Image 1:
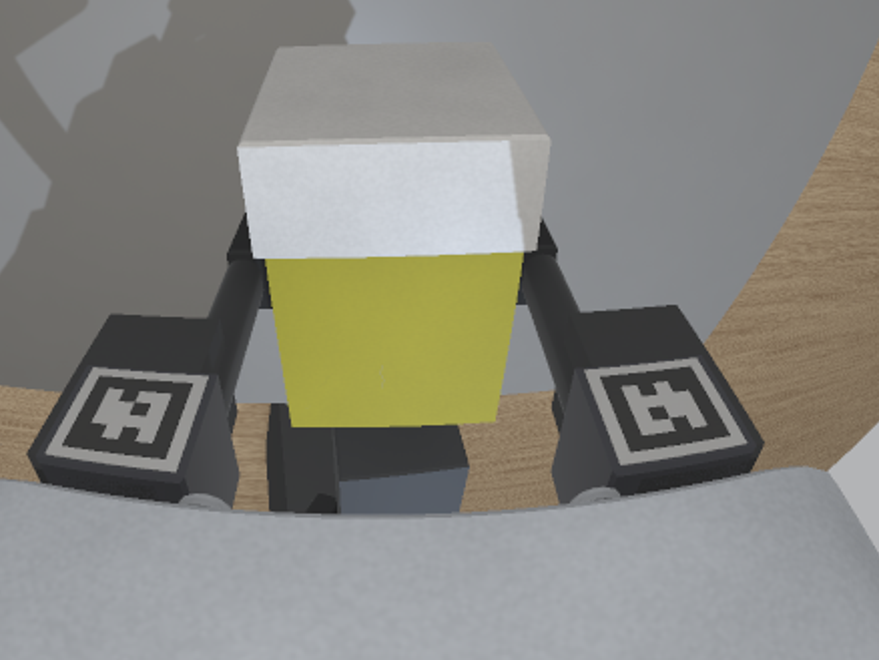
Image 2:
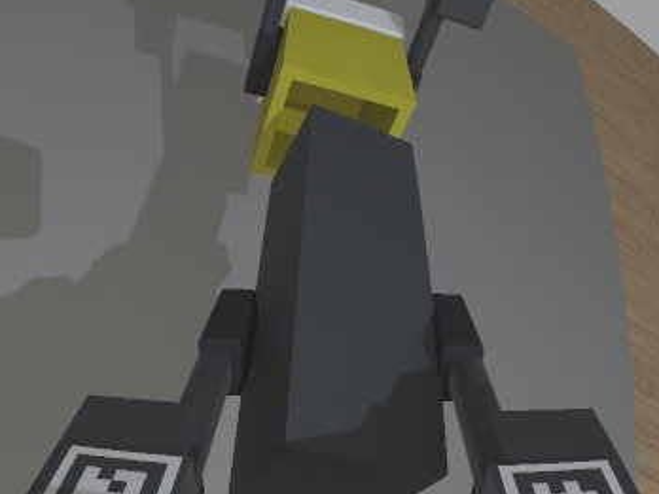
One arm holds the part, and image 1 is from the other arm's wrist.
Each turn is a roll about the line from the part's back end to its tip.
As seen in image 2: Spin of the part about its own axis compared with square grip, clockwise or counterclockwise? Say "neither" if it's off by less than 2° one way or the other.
clockwise
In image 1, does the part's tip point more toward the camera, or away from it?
toward
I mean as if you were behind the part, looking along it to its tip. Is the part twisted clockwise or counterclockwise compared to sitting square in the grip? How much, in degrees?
clockwise, 25°
